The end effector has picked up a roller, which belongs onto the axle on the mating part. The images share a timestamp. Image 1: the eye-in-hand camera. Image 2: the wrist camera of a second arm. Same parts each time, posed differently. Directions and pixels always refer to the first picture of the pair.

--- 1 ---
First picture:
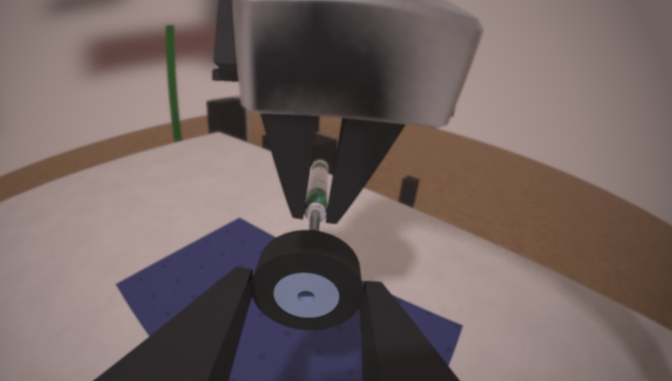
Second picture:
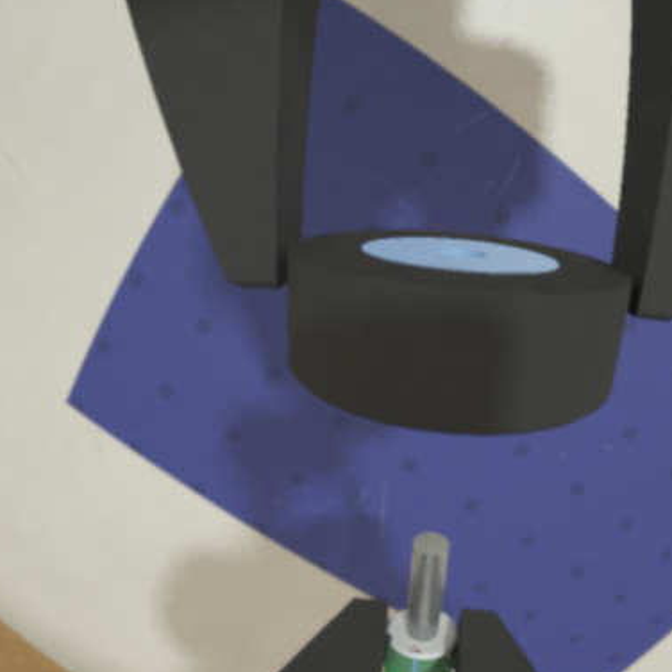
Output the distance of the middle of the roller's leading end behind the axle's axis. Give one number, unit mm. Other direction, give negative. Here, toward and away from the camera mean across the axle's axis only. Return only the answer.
-0.4
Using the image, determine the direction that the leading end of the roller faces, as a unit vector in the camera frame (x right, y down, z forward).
[0.08, -0.43, 0.90]

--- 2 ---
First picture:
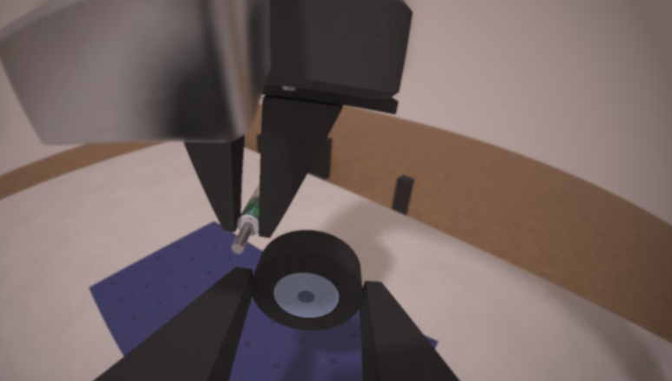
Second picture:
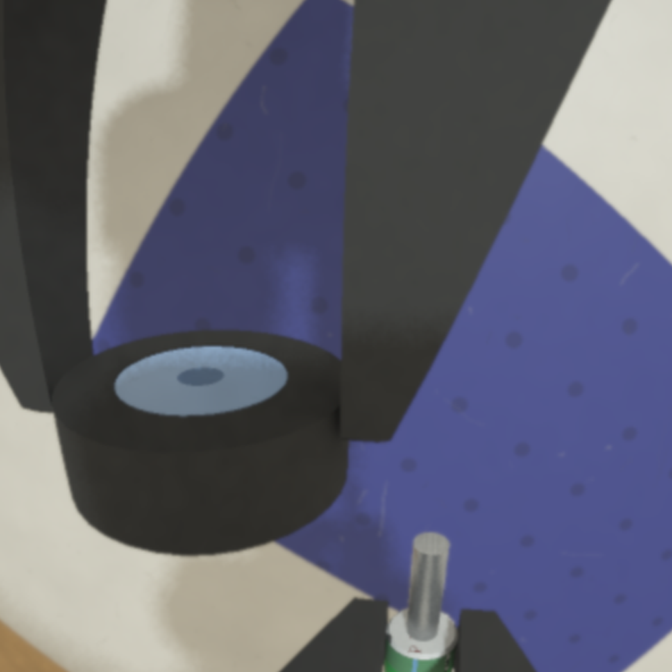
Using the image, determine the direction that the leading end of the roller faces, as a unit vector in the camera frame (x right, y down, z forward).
[0.10, -0.42, 0.90]
